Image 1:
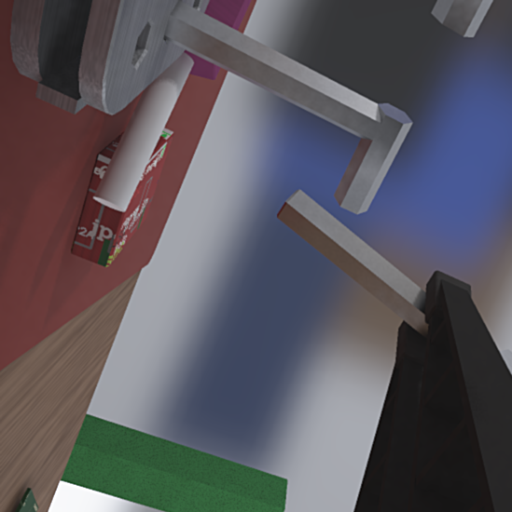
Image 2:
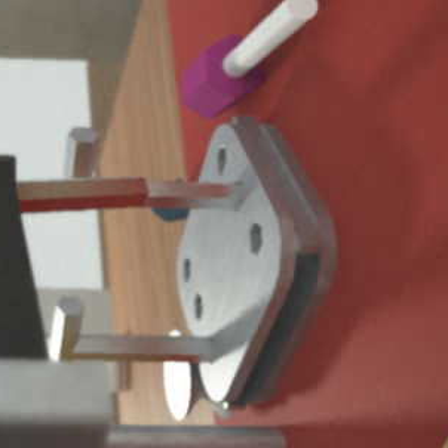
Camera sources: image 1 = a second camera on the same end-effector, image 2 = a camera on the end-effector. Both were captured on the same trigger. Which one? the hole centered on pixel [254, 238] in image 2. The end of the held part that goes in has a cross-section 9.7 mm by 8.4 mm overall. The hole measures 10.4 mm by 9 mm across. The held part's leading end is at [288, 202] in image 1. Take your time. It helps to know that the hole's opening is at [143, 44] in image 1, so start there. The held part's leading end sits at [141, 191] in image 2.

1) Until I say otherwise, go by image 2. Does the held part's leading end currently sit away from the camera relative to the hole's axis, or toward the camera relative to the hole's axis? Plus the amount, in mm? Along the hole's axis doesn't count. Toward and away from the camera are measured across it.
Toward, 13.3 mm
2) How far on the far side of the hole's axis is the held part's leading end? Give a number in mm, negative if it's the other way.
-13.3
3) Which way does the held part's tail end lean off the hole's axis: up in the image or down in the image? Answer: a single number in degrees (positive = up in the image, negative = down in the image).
-4
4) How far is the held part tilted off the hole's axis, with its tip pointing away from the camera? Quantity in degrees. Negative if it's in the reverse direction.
18
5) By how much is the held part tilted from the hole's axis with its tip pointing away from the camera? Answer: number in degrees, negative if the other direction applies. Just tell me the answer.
18
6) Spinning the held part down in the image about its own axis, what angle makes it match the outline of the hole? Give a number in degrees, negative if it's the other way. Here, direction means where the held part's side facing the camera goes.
2
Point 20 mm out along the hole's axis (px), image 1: [238, 91]
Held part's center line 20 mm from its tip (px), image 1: [355, 257]
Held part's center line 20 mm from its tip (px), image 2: [78, 194]
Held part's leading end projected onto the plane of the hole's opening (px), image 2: [275, 194]
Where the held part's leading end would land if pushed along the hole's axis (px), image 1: [119, 126]
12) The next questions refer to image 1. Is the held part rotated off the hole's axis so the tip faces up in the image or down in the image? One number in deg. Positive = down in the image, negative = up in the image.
-15
